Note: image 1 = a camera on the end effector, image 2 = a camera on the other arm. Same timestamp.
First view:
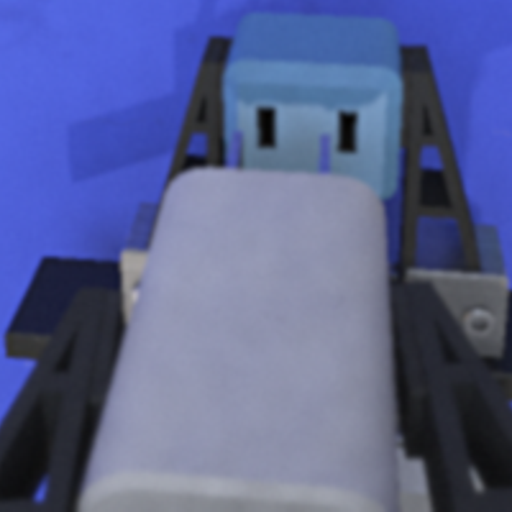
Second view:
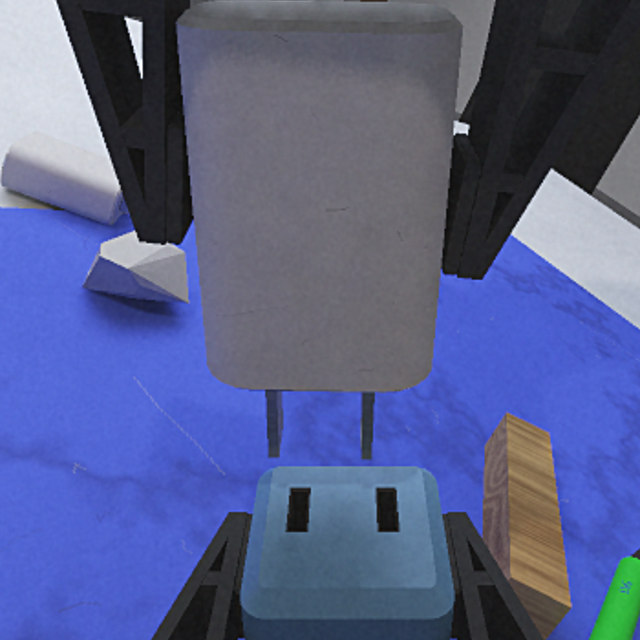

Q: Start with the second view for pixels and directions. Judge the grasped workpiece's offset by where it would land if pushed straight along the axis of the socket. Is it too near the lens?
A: No
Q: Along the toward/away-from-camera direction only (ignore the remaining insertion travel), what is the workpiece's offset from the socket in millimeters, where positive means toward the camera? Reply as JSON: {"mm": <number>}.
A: {"mm": -3.2}
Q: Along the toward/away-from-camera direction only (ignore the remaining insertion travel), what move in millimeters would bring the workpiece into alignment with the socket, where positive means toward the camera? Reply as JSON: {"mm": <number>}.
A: {"mm": 3.2}
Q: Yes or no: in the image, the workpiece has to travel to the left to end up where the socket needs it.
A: No
